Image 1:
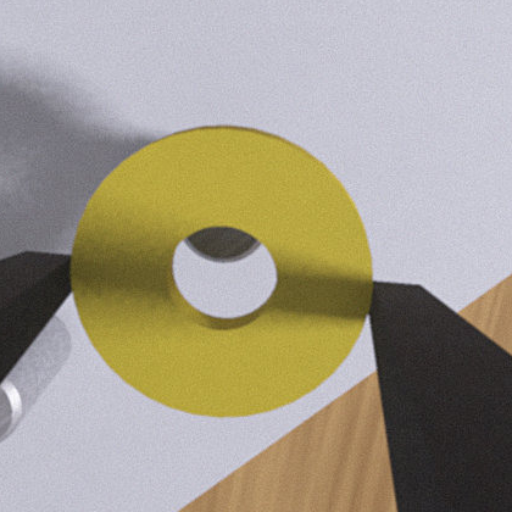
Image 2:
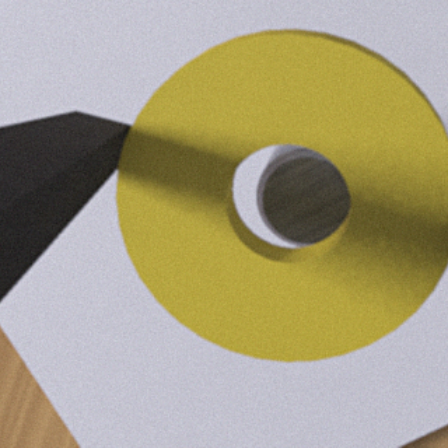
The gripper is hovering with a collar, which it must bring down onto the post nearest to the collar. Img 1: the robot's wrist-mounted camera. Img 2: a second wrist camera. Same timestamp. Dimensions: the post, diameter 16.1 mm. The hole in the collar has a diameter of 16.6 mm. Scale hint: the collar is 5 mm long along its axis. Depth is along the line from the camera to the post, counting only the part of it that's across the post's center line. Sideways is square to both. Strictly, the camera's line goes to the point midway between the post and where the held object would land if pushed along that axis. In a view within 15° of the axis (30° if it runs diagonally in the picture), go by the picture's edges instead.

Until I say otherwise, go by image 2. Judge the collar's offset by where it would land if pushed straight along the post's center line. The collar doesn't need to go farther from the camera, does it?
Yes, it does.
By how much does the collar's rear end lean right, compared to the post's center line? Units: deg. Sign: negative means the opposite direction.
0
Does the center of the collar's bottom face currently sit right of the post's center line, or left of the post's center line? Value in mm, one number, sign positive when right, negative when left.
-2.4
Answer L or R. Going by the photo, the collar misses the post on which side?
L
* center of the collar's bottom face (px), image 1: (225, 268)
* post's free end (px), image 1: (222, 220)
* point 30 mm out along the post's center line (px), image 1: (190, 285)
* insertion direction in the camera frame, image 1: [0.01, -0.17, 0.99]
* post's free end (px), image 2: (307, 201)
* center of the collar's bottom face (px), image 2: (293, 191)
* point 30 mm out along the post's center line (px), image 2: (277, 304)
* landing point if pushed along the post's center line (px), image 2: (301, 167)
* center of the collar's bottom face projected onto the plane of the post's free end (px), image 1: (232, 248)
